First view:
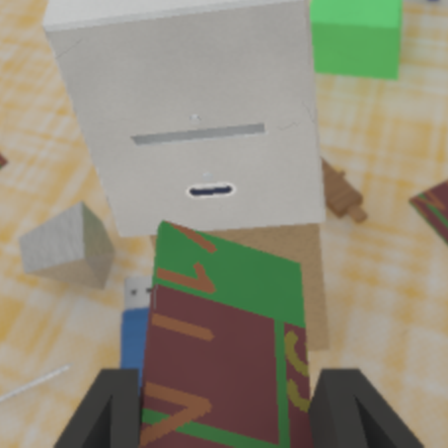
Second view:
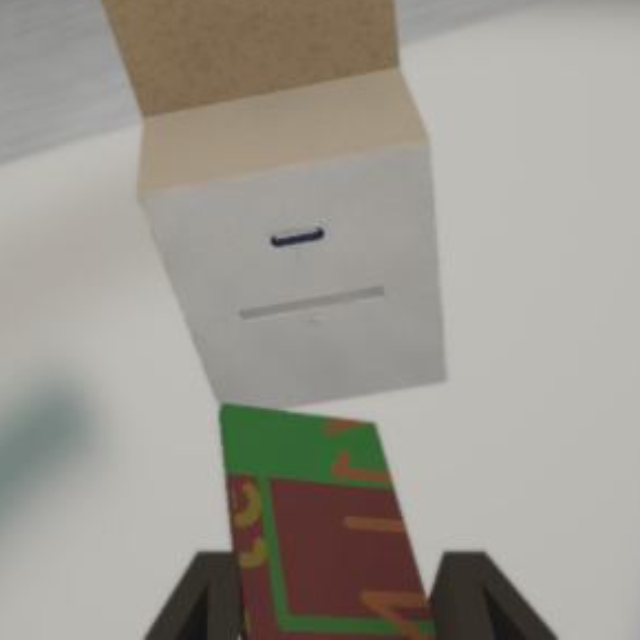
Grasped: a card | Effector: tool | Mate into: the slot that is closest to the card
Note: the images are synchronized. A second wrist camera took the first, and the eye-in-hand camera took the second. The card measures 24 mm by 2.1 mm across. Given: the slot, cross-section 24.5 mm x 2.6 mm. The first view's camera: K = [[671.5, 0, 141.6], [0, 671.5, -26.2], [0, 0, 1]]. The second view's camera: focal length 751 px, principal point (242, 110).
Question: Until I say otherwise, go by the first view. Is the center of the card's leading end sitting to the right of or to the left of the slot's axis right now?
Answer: Right
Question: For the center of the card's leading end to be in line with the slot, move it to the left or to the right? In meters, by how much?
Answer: 0.005 m left
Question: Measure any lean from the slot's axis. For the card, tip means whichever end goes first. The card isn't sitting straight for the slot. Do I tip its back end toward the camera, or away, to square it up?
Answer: Toward
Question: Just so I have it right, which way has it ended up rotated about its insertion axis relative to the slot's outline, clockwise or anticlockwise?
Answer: Clockwise
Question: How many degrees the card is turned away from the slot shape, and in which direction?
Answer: 32° clockwise
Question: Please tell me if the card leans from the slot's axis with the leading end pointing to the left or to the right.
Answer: Right
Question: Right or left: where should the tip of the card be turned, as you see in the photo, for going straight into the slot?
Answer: left
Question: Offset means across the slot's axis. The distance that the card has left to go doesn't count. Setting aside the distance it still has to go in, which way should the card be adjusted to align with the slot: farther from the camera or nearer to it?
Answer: Nearer
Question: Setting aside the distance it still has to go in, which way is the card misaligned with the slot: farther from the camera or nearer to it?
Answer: Farther
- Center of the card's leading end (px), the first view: (229, 244)
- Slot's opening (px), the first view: (198, 135)
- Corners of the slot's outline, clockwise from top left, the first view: (132, 137), (264, 124), (265, 133), (135, 146)
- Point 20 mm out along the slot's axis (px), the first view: (200, 231)
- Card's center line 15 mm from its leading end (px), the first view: (228, 340)
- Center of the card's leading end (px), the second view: (298, 416)
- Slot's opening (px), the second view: (312, 304)
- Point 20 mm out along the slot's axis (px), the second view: (329, 411)
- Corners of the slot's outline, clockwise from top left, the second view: (239, 311), (383, 286), (385, 296), (242, 321)
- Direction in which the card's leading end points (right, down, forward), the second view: [-0.11, -0.55, 0.83]
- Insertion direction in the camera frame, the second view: [-0.05, -0.58, 0.81]
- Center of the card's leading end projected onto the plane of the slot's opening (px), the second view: (284, 300)
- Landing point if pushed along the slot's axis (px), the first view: (223, 140)
